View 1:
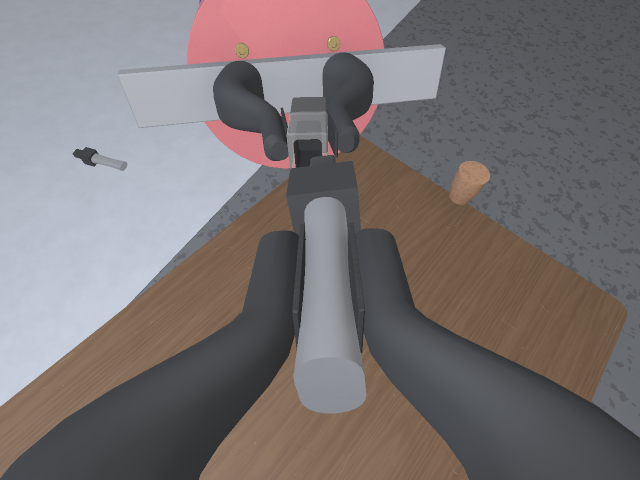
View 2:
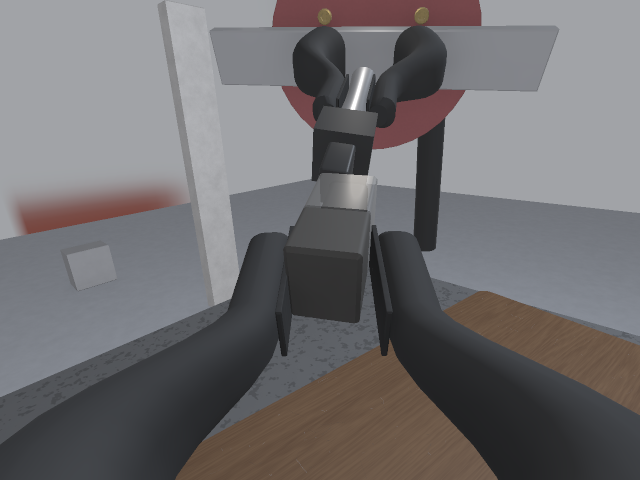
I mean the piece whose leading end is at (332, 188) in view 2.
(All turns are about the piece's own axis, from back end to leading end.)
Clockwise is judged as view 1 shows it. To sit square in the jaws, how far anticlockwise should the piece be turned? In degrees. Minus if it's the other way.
-6
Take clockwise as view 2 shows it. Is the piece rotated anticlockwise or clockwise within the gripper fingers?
Clockwise
